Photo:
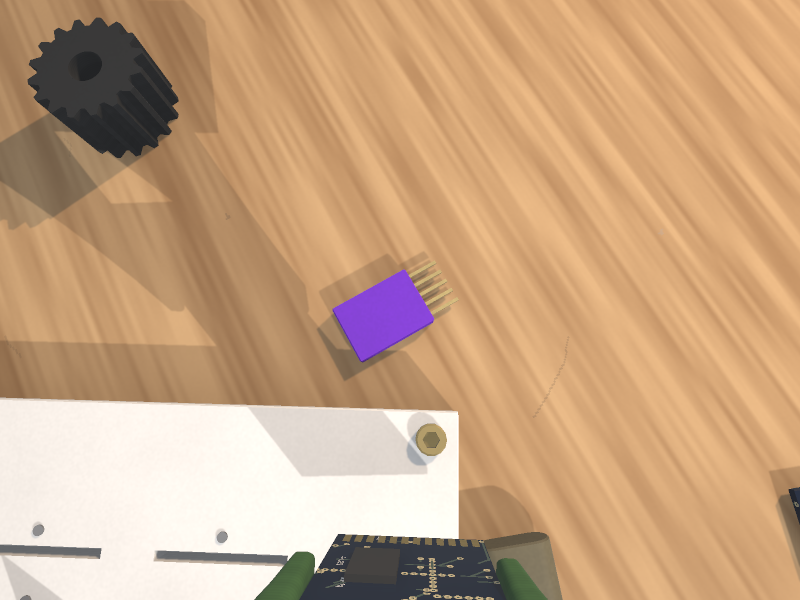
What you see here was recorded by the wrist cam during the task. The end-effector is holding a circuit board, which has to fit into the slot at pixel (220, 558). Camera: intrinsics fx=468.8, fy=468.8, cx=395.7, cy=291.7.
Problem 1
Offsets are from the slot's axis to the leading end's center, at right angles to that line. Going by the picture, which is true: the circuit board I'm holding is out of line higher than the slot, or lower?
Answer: higher
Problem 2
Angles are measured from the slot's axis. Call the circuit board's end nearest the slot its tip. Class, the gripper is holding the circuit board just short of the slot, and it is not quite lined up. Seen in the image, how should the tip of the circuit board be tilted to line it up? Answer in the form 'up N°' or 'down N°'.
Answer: down 2°
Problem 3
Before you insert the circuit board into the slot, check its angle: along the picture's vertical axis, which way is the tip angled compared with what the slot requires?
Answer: Up
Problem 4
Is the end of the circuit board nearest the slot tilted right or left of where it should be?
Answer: right
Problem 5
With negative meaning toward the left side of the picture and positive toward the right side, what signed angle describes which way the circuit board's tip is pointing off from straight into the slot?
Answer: +2°
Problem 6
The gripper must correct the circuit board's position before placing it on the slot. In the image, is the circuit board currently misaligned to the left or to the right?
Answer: To the right
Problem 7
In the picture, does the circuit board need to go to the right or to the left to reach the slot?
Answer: It needs to go to the left.
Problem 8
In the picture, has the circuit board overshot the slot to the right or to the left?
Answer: It has overshot to the right.
